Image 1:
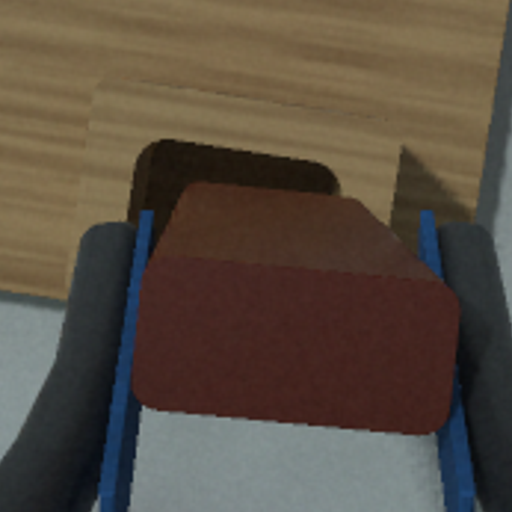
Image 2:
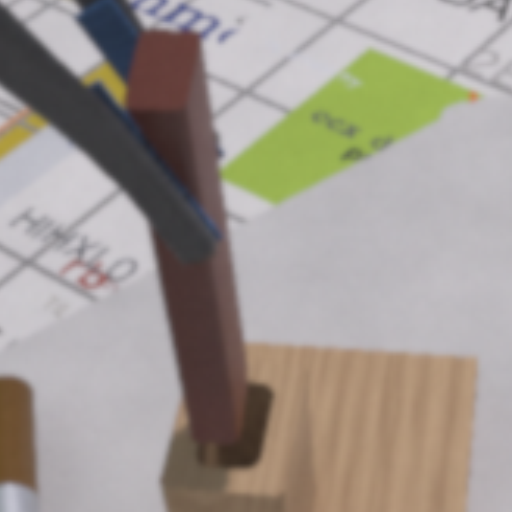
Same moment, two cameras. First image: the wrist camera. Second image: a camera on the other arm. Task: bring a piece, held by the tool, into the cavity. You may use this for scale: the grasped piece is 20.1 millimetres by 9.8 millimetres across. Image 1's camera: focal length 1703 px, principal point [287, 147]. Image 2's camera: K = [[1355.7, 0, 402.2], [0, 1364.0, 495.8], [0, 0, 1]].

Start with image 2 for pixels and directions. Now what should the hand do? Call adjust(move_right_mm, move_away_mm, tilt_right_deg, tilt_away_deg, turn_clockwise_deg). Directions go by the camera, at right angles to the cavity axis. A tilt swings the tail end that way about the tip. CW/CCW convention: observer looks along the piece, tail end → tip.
adjust(2.5, 4.0, 0, 1, 3)
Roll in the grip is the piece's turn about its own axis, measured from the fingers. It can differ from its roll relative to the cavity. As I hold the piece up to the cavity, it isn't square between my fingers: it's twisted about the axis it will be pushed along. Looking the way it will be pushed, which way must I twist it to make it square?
Counterclockwise
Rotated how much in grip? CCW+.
-6°
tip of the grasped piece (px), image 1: [271, 234]
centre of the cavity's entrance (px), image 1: [233, 209]
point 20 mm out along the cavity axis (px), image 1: [229, 222]
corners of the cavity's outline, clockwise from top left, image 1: [139, 134], [346, 166], [327, 284], [121, 252]
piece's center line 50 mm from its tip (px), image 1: [283, 290]
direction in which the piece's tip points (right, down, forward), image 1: [-0.03, -0.04, 1.00]
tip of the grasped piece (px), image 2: [220, 404]
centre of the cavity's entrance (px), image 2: [235, 424]
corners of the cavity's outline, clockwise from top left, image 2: [213, 379], [276, 383], [259, 471], [192, 466]
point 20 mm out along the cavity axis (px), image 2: [225, 356]
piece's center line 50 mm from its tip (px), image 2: [187, 212]
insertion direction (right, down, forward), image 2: [0.00, 0.62, 0.79]
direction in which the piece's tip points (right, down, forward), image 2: [0.00, 0.60, 0.80]
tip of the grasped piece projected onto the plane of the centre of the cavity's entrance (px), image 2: [225, 440]
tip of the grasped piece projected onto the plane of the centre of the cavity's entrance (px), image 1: [271, 226]
